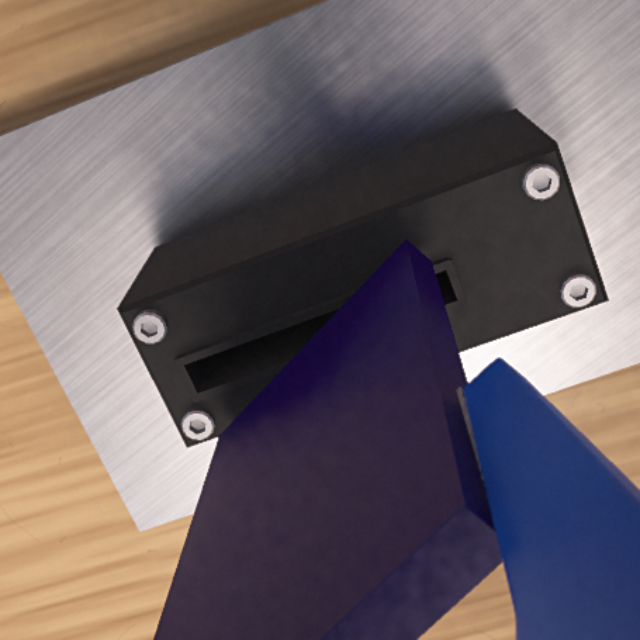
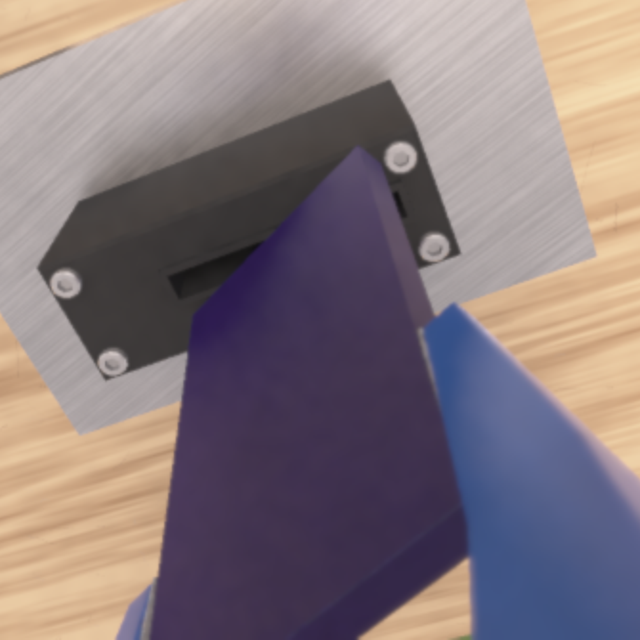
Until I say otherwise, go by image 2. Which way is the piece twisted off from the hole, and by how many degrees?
Counterclockwise, 26.8°

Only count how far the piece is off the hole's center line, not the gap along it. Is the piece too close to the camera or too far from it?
Too close

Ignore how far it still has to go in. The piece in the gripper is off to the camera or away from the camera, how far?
To the camera, 2.6 mm.

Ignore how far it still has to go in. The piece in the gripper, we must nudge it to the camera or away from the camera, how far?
Away from the camera, 2.6 mm.

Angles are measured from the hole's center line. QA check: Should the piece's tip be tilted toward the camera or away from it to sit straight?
The tip should be tilted 3.4° away from the camera.

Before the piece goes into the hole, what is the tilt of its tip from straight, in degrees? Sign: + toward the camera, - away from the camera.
+3.4°

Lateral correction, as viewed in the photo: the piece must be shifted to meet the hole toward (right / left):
Right
